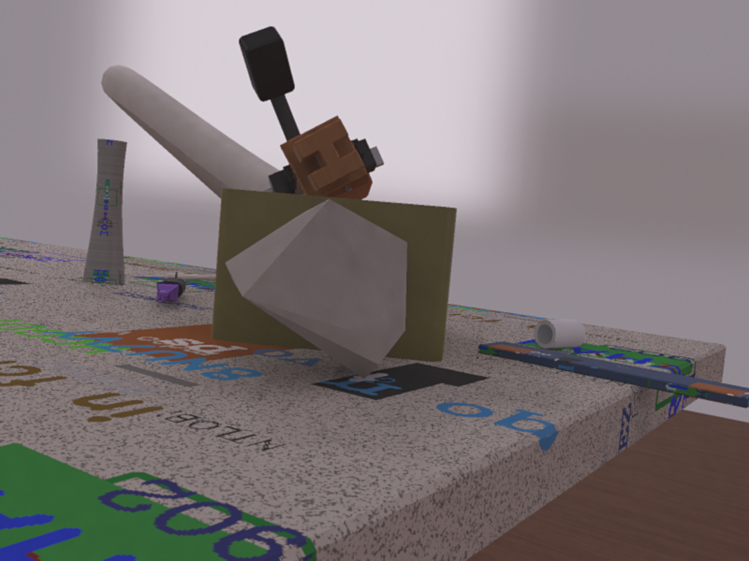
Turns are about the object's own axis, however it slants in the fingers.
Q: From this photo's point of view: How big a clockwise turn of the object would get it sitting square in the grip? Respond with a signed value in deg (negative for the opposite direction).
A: +6

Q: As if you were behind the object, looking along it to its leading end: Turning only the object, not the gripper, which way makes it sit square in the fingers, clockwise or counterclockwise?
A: counterclockwise
